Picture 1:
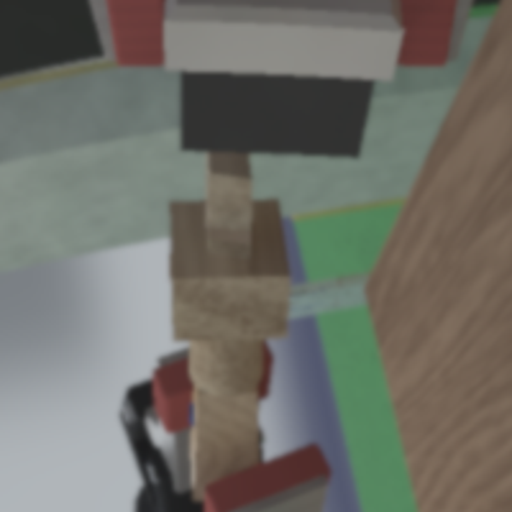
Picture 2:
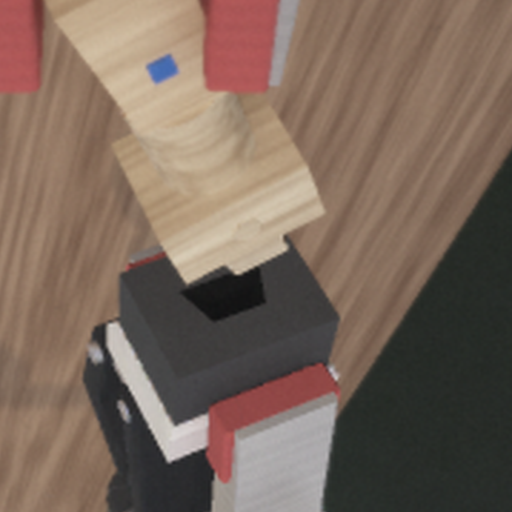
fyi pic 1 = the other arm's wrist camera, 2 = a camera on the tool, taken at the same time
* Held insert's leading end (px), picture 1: (228, 158)
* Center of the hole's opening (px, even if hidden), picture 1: (271, 70)
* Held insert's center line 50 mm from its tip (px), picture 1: (225, 418)
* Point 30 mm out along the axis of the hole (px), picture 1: (258, 210)
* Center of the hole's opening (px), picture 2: (229, 294)
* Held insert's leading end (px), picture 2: (253, 247)
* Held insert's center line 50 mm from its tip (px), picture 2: (139, 29)
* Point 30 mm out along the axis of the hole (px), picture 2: (245, 167)
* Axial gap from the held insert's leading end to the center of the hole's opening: 17.9 mm
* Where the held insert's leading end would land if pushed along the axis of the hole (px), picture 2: (243, 318)
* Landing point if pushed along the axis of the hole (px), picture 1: (232, 69)
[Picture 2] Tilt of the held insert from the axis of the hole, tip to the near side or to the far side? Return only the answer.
Far side
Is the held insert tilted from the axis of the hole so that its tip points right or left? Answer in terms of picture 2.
Right
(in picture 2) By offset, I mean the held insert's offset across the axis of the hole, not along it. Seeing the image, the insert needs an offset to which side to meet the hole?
The left
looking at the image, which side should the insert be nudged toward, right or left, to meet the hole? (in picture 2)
left
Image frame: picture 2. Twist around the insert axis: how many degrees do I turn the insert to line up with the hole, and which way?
3.9°, counterclockwise
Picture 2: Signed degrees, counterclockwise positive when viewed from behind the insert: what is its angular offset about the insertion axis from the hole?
-3.9
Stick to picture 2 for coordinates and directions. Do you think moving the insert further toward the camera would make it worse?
Yes
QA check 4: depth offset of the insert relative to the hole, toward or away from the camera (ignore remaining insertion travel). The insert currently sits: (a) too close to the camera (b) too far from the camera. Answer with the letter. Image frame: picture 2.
a
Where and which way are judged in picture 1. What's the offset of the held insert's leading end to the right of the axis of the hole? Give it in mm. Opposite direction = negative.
-4.7
